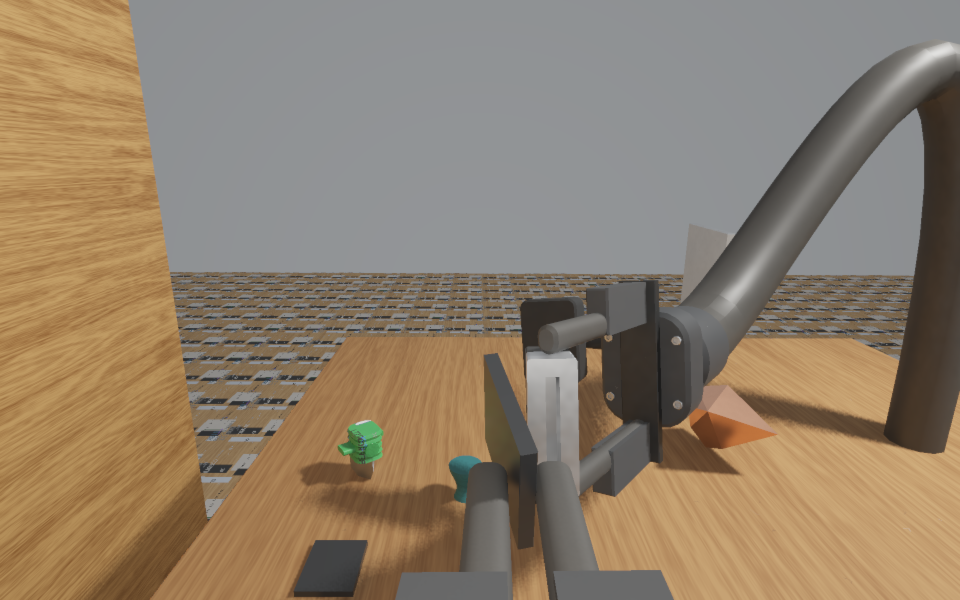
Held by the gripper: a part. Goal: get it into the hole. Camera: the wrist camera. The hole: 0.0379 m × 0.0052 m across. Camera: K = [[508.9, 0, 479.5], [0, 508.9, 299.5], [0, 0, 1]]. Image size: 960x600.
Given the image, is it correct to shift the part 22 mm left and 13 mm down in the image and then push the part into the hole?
No. That move goes the wrong way. Tilt the part's back end 15° left and 26° up in the image, pivoting on its leading end. Shift the part 22 mm right and 13 mm down in the image. Then slide it straight in.

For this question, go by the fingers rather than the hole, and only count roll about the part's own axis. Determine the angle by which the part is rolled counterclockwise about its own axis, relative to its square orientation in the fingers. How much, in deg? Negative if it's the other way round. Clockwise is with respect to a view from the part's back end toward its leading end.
-1

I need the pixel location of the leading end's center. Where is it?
x=491, y=397

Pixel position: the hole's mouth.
x=553, y=428

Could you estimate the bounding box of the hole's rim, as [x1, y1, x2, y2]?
[545, 376, 561, 479]

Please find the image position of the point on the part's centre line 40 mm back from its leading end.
x=521, y=487

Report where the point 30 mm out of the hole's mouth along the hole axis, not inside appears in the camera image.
x=560, y=456

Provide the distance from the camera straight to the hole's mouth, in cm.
19.4 cm

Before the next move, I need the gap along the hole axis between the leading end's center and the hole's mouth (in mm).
9 mm

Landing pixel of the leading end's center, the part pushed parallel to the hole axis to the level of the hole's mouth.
x=492, y=392

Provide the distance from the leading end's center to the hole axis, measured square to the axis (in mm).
26 mm

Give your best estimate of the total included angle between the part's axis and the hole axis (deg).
30°
